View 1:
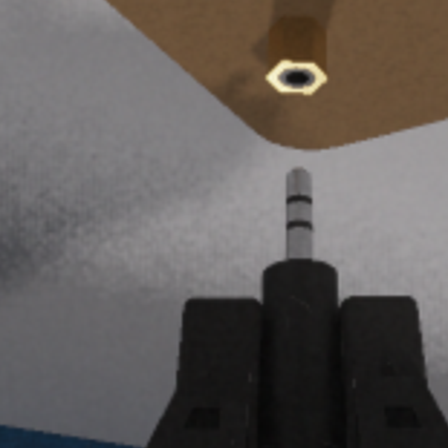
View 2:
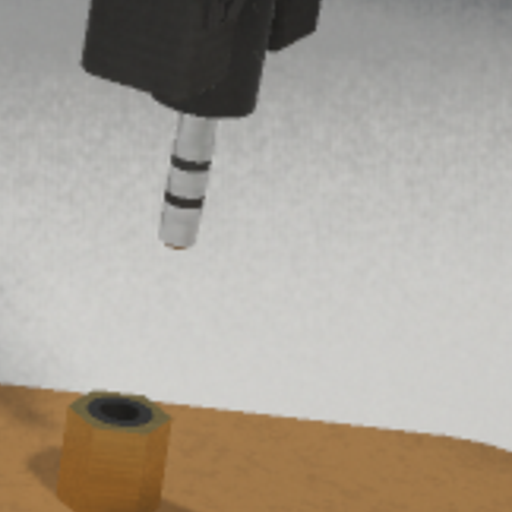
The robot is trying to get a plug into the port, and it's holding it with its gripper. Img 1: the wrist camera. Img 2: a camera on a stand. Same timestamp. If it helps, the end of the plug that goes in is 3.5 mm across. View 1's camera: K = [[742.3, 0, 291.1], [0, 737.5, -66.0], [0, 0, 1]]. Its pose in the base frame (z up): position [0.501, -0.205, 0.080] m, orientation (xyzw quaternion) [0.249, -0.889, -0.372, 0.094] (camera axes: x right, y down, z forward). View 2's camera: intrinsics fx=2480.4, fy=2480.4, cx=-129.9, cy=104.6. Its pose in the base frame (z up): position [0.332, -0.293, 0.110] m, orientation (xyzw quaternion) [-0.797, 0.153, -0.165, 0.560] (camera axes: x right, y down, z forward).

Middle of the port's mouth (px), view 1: [296, 77]
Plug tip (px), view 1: [298, 172]
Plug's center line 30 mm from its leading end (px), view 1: [301, 423]
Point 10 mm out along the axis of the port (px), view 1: [296, 134]
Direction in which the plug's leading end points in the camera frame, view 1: [0.00, -0.68, 0.74]
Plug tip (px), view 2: [176, 244]
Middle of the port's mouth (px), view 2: [119, 411]
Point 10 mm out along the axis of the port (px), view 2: [133, 312]
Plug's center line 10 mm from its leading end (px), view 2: [194, 140]
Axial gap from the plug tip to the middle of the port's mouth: 18 mm
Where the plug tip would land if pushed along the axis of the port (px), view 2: [150, 425]
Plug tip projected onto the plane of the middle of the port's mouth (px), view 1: [299, 65]
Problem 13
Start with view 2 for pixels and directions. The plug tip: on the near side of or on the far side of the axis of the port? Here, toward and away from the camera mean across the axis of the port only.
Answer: Near side
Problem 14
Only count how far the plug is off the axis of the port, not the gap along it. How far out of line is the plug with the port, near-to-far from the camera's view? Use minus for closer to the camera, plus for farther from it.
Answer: -2 mm
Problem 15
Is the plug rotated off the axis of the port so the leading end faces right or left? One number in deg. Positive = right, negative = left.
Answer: -2
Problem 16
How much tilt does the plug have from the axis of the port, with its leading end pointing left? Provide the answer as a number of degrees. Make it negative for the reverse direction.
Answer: 2
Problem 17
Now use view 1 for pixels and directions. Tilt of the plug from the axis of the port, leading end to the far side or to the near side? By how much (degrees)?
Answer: Far side, 3°
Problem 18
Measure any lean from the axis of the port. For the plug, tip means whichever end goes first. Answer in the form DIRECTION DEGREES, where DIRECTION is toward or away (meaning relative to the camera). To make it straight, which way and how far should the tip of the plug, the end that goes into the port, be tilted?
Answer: toward 3
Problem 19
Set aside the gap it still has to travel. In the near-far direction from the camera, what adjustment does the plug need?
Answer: Move it farther from the camera.
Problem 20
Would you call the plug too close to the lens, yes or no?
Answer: Yes
